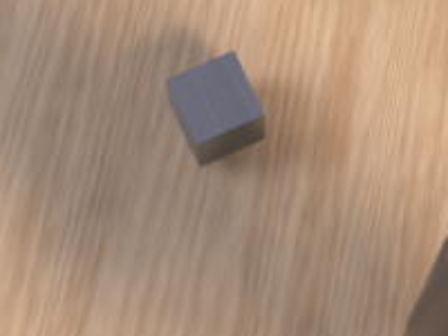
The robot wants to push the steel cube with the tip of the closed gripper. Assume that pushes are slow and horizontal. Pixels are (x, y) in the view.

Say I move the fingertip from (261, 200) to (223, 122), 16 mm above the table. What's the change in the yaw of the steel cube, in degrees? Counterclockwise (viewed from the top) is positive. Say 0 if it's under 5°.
0
